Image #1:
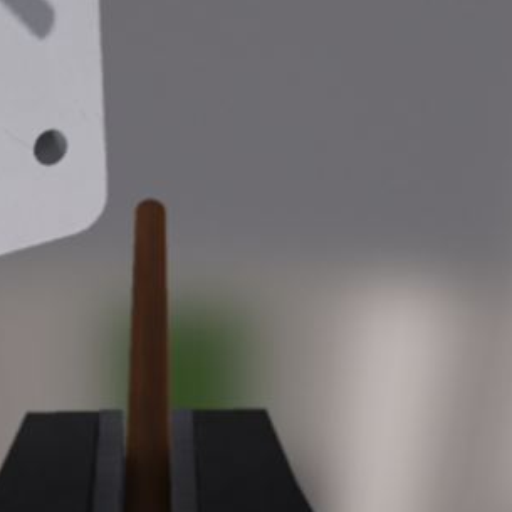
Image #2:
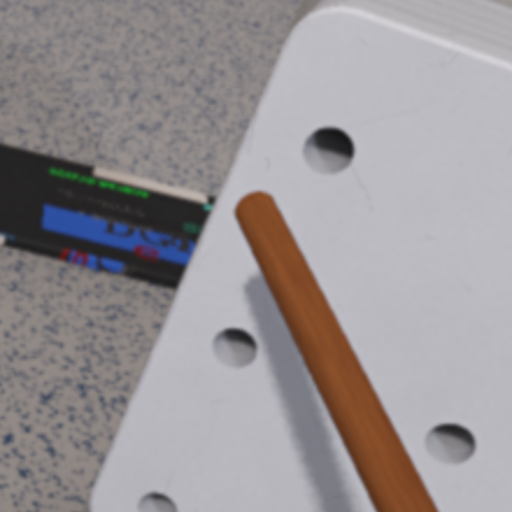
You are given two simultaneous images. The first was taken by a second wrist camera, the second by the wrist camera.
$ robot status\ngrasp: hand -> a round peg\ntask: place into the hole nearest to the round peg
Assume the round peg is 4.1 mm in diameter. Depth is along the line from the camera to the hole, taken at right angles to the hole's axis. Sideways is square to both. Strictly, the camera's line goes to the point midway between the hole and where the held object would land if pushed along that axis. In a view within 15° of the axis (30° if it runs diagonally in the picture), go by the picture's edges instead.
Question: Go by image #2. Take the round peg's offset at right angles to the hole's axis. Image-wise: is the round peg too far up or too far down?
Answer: Too far up
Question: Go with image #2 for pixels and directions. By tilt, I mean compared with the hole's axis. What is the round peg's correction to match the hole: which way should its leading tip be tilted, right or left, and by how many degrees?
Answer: Right, 30 degrees
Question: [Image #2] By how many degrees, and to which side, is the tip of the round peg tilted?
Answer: 30° to the left
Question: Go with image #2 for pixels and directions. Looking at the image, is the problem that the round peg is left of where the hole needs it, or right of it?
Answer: It's left of it.
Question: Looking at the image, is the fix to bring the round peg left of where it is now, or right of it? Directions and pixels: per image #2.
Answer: The fix is to bring it right.
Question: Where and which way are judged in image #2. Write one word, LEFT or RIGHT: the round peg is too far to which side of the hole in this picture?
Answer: LEFT
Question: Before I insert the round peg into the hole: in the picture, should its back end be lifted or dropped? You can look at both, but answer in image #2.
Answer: Lifted
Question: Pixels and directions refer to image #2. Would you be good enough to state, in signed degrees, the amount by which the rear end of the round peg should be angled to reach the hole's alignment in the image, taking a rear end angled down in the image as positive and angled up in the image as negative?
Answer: -7°
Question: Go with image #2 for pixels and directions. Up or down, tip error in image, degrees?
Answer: Up 7°
